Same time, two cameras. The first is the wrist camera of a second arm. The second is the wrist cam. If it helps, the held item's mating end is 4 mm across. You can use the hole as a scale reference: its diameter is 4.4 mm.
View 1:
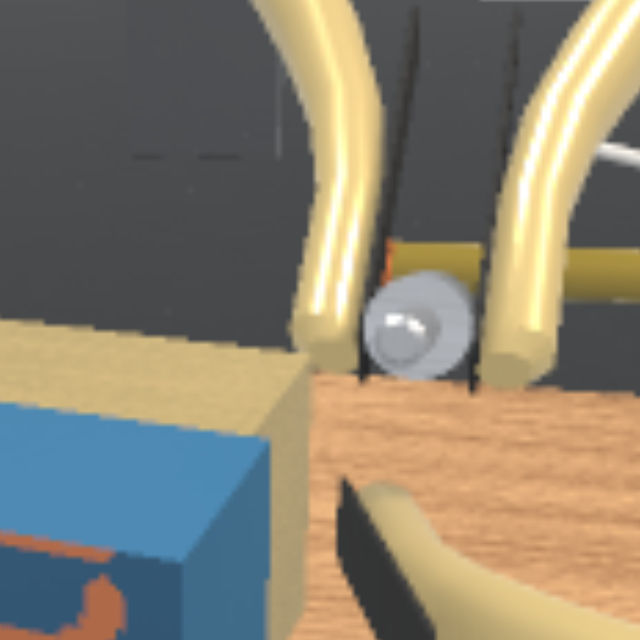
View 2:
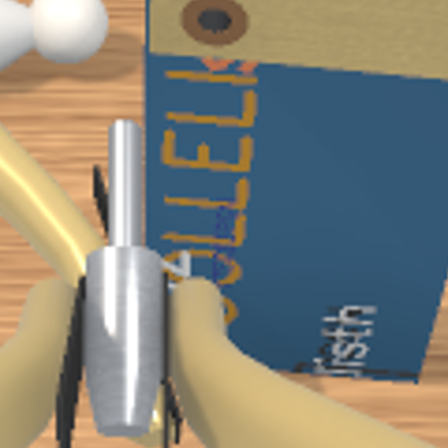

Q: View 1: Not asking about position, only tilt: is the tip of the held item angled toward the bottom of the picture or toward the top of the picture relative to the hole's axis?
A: Up
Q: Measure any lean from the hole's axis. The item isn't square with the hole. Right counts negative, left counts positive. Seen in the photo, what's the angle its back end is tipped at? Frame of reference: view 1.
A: 5°
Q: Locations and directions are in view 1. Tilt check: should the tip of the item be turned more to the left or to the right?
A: left
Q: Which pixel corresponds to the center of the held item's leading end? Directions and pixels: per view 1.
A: [399, 342]
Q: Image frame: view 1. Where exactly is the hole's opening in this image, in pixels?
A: [189, 446]
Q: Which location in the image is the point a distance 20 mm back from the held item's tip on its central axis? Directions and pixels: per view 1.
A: [418, 326]
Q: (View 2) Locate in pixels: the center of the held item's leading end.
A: [125, 124]
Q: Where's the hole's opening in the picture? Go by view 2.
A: [214, 20]
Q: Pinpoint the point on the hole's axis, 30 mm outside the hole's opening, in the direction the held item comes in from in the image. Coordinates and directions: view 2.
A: [194, 185]
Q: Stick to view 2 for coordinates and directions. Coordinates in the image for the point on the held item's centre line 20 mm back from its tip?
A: [123, 276]
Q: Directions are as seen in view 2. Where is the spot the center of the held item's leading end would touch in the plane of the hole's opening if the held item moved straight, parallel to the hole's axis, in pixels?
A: [145, 11]
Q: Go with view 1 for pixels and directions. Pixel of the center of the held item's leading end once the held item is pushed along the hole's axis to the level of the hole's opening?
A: [325, 456]
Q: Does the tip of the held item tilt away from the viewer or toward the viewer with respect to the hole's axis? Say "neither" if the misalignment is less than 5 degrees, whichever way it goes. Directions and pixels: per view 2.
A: Toward
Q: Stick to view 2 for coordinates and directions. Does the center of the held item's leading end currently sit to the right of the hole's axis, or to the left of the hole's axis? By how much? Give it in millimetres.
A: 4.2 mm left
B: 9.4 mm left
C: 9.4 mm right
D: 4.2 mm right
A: B
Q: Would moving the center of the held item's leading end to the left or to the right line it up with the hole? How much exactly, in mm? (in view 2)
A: Right, 9.4 mm
